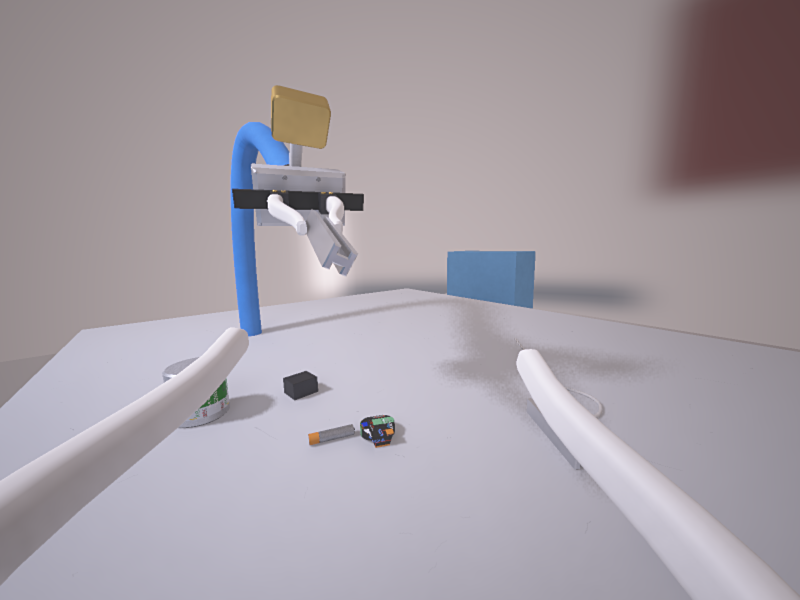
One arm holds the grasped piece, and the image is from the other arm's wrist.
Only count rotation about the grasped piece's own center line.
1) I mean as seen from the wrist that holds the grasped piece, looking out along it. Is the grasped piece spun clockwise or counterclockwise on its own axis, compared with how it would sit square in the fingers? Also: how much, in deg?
counterclockwise, 26.5°
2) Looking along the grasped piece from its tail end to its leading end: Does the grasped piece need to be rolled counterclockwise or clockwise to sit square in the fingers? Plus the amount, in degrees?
clockwise, 26.5°
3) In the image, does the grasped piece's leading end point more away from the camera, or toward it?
toward
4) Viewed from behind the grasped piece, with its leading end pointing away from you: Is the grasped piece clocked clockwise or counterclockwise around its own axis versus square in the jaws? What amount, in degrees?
counterclockwise, 26.5°
